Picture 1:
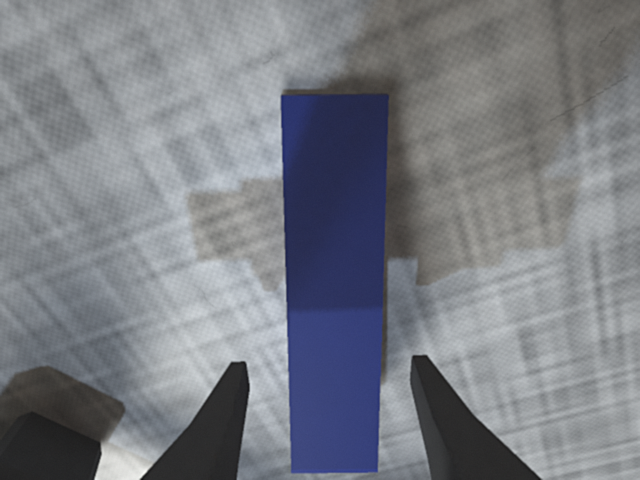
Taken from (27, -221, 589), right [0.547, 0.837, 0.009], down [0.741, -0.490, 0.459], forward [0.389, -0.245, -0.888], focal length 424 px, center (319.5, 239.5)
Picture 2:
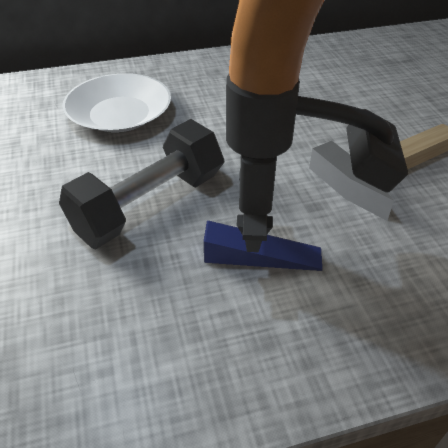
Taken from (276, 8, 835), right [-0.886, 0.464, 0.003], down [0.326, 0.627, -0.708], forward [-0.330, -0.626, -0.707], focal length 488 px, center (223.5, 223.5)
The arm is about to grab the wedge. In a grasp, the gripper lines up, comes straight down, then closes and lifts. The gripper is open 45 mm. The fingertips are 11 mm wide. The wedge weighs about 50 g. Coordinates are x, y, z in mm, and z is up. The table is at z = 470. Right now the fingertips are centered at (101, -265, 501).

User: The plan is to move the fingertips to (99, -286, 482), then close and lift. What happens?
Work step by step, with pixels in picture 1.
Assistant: Open fingertips: (202, 353) and (338, 348)
Their height above the table: 12 mm
Way in: a finger hits the wedge at (341, 383).
Answer: A finger hits the wedge on the way in.
